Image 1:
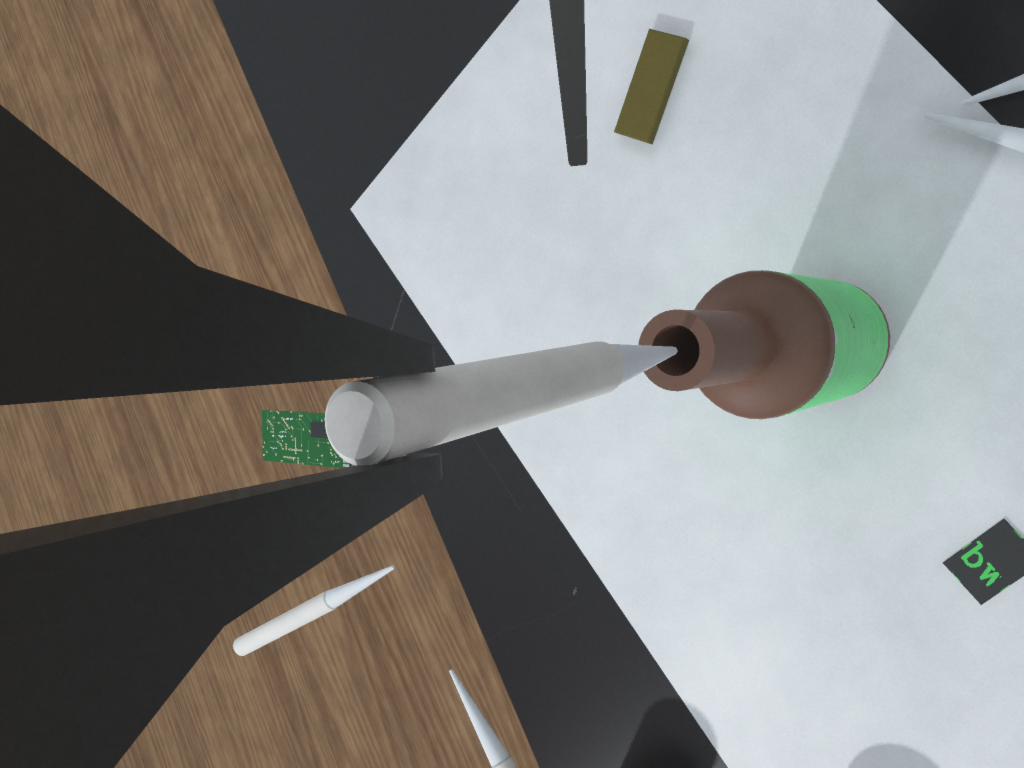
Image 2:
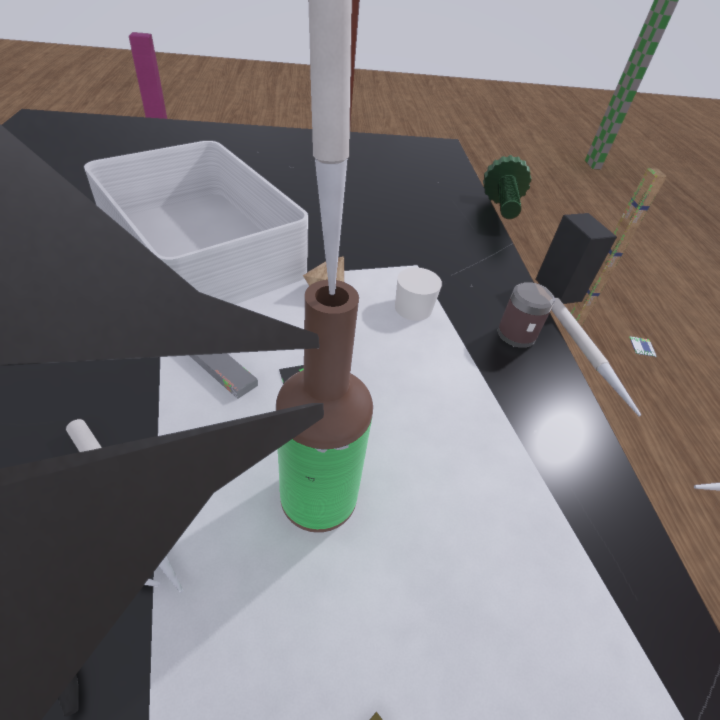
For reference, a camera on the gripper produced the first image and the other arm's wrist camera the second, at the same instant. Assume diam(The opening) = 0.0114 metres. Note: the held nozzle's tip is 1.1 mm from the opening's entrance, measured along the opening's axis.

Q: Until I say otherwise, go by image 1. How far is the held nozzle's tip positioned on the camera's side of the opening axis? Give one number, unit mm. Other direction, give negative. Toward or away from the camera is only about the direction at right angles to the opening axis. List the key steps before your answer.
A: Image 1: leading end at (673, 350), opening at (675, 350)
Image 2: leading end at (332, 293), opening at (332, 295)
Let g be the gap along the axis, d the offset away from image 1's camera, and s the offset downward in image 1
s ≈ 0.0 mm
In image 1 it looks 0.4 mm out along the axis: 0.38 g + 0.92 d = 0.4
In image 2 it looks 0.9 mm out along the axis: 0.79 g - 0.22 d + 0.58 s = 0.9
Solving: g = 1.1 mm, d = 0.0 mm
Answer: 0.0

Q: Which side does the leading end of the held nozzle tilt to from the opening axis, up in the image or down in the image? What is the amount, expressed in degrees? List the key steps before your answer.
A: Leading end at (673, 350)
50 mm back along its center line: (586, 370)
If it were straight, that would be at (563, 358)
The difference has a component of 14.2 px down in the image
At about 5.66 px/mm, that's 14.2 / 5.66 = 2.5 mm
Its back end leans asin(2.5 / 50) = 3° that way, so its leading end points up in the image
Answer: Up, 3°

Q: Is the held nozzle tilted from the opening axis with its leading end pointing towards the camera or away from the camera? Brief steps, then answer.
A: Leading end at (673, 350)
50 mm back along its center line: (586, 370)
If it were straight, that would be at (563, 358)
The difference has a component of 21.3 px towards the camera
At about 4.99 px/mm, that's 21.3 / 4.99 = 4.3 mm
Its back end leans asin(4.3 / 50) = 5° that way, so its leading end points away from the camera
Answer: Away
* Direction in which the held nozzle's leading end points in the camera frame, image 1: [0.46, -0.10, 0.88]
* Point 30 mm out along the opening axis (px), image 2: (337, 213)
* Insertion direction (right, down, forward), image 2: [-0.09, 0.70, 0.71]
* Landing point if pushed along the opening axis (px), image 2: (332, 295)
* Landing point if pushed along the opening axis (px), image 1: (675, 350)
